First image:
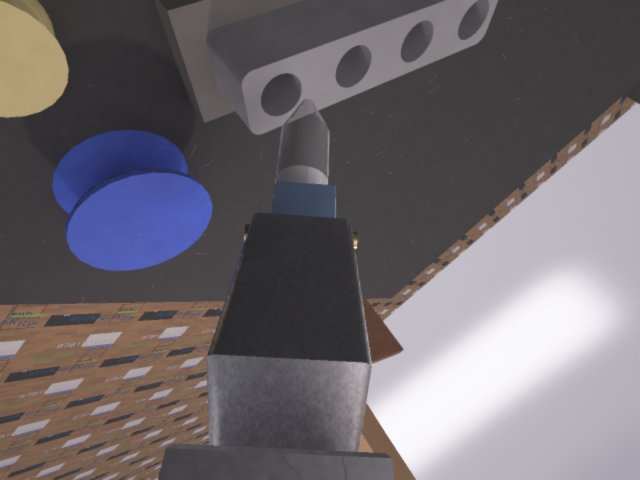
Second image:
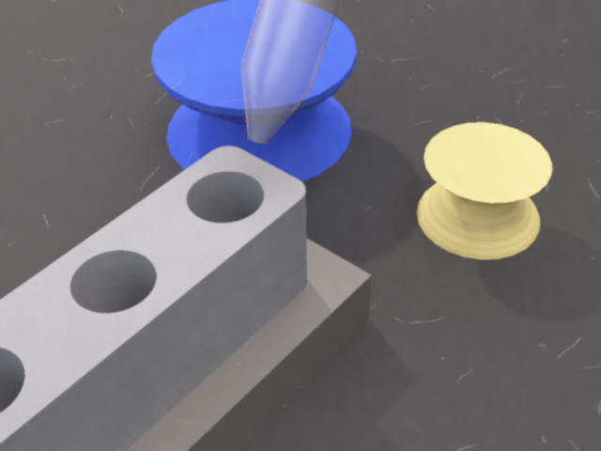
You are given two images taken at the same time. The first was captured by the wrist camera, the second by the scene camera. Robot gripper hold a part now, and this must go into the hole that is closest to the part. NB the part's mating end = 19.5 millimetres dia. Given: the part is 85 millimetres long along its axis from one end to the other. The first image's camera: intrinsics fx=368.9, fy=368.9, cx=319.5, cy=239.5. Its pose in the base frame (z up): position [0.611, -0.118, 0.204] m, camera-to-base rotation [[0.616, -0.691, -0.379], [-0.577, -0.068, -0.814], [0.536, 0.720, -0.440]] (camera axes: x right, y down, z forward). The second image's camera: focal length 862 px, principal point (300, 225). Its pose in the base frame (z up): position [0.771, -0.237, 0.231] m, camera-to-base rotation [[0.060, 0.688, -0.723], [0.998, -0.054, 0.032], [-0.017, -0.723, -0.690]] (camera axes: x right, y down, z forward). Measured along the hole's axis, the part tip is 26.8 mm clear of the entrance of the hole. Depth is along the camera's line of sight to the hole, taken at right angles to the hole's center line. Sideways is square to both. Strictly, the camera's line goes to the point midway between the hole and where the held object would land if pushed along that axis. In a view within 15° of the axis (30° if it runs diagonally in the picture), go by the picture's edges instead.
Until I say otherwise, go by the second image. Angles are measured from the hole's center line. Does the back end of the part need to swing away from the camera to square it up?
No
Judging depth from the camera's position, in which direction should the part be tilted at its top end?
Toward the camera's position
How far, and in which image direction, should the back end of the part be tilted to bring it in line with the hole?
21° to the left
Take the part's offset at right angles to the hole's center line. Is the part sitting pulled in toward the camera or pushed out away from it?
Pulled in toward the camera, 9.2 mm.
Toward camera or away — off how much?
9.2 mm toward the camera.
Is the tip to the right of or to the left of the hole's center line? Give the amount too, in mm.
10.2 mm right
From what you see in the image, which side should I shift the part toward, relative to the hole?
The left
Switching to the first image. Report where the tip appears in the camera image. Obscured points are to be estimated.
(307, 103)
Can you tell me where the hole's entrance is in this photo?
(281, 95)
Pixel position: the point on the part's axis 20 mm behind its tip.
(305, 138)
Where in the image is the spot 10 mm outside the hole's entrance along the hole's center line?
(291, 107)
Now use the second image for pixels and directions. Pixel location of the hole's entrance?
(225, 196)
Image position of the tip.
(257, 140)
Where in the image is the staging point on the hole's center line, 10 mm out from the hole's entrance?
(222, 170)
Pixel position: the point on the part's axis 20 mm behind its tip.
(279, 68)
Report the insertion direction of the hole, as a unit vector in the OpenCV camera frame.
[0.02, 0.72, 0.69]
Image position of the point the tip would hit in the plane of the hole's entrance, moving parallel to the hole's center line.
(261, 214)
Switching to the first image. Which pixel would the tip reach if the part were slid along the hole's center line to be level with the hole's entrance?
(277, 70)
